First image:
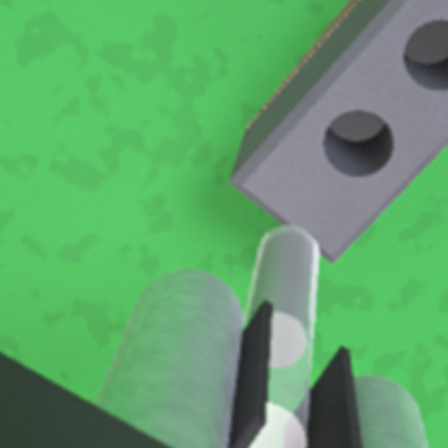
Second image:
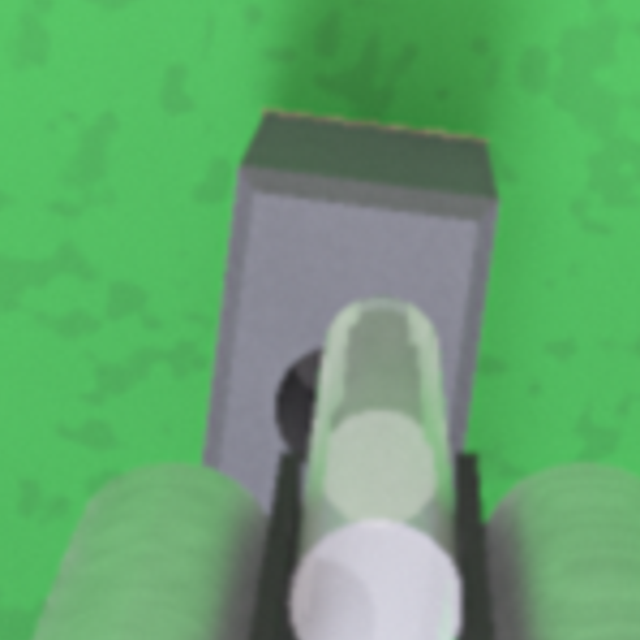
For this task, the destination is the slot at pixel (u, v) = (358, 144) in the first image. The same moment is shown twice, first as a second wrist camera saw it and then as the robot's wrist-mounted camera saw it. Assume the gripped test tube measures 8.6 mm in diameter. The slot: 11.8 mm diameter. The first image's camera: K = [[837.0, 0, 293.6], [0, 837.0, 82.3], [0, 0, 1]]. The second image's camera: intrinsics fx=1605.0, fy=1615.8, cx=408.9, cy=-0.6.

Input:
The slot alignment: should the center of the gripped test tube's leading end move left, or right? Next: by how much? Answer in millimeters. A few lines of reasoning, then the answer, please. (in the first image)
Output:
Leading end at (289, 249), slot at (358, 144)
Gap along the axis ≈ 21.8 mm
Pushed straight in, it lands at (296, 190)
Its miss has a component of 61.1 px left
Scale that way ≈ 5.98 px/mm
Offset = 61.1 / 5.98 = 10.2 mm
So: right, 10.2 mm
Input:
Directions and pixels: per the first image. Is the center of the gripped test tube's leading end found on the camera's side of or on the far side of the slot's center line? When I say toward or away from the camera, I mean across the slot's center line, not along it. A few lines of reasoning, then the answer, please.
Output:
The first image: leading end at (289, 249), slot at (358, 144)
The second image: leading end at (381, 349), slot at (339, 409)
Let g be the gap along the axis, d the offset away from the first image's camera, and s the offset to the right in the first image
s ≈ -10.2 mm
In the first image it looks 14.5 mm out along the axis: 0.34 g + 0.94 d + 0.1 s = 14.5
In the second image it looks -4.7 mm out along the axis: 0.35 g - 0.73 d + 0.58 s = -4.7
Solving: g = 21.6 mm, d = 8.7 mm
So: far side
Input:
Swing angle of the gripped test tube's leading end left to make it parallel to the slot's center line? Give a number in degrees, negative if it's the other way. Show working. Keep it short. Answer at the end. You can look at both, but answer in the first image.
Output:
Leading end at (289, 249)
30 mm back along its center line: (270, 376)
If it were straight, that would be at (274, 376)
The difference has a component of 3.6 px left
At about 9.11 px/mm, that's 3.6 / 9.11 = 0.4 mm
Its rear end leans asin(0.4 / 30) = 1° that way, so its leading end points right
So: 1
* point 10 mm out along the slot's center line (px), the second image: (334, 452)
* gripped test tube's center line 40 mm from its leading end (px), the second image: (376, 599)
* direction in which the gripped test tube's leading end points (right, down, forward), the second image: [-0.01, -0.10, 0.99]
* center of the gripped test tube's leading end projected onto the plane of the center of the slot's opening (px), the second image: (385, 269)
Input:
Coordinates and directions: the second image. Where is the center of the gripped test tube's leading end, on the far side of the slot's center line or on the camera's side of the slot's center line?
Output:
camera's side
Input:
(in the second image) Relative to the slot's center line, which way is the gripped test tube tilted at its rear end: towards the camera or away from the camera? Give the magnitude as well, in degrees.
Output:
0°
